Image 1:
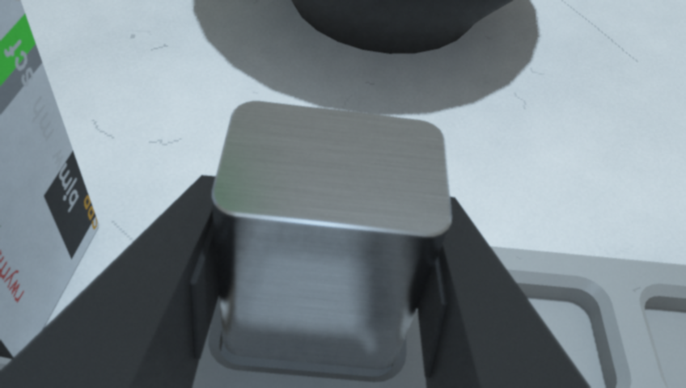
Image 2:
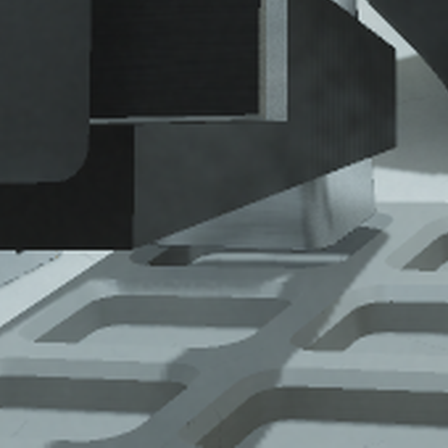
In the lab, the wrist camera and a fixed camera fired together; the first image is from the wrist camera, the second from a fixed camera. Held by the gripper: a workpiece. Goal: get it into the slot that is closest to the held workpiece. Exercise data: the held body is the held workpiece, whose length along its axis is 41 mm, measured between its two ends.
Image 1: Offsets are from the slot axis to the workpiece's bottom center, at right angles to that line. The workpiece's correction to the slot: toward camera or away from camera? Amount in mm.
Away from camera, 1 mm.
